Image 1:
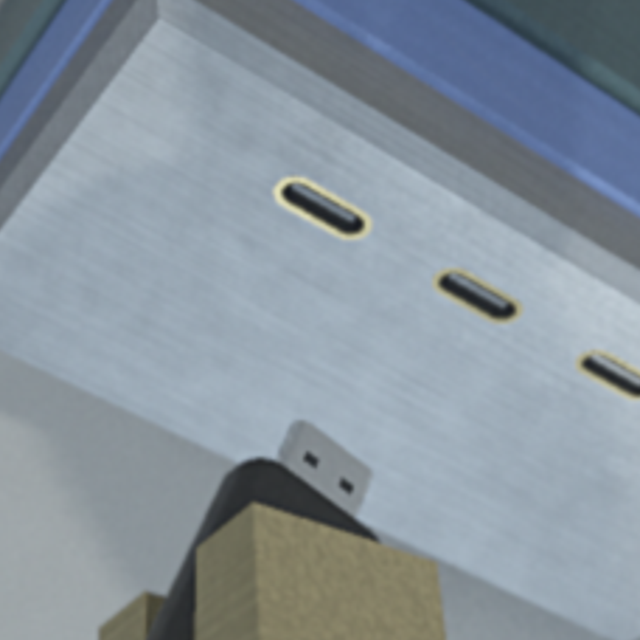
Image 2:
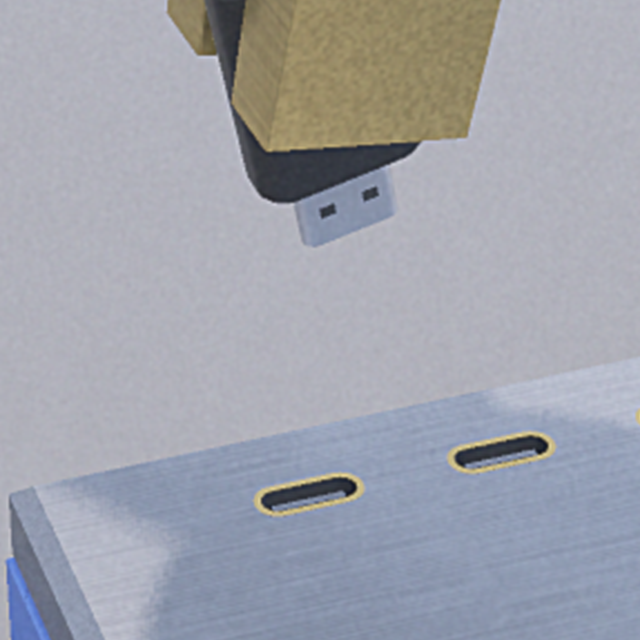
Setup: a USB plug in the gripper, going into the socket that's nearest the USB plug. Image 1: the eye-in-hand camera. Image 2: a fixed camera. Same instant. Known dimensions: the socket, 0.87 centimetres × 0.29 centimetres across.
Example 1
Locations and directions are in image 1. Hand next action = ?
Tilt the USB plug's back end 12.8° right and 4.5° to the far side, pivoting on its tip. Shift the USB plug 3.5 mm left. Then guide it straight in.
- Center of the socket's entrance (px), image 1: (323, 208)
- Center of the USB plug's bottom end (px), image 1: (332, 449)
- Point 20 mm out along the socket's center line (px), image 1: (299, 383)
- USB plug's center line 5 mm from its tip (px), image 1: (313, 494)
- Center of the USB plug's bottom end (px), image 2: (350, 225)
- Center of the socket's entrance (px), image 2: (309, 494)
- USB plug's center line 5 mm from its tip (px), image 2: (339, 177)
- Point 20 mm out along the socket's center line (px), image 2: (316, 303)
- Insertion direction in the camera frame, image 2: [0.04, 0.74, 0.67]
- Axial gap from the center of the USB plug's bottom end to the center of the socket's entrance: 26.0 mm
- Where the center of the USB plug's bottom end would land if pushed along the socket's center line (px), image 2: (337, 477)
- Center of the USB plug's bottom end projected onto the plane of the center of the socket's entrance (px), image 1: (361, 216)

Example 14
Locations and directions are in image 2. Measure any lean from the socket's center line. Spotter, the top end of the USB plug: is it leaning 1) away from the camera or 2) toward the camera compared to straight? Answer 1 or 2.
2

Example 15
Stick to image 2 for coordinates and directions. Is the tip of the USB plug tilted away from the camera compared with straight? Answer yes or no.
yes

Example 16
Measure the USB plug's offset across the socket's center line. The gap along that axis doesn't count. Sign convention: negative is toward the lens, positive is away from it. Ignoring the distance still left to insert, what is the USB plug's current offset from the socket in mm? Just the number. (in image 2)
2.5

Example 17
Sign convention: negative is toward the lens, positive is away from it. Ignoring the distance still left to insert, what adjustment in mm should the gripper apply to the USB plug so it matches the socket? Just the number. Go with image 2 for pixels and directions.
-2.5
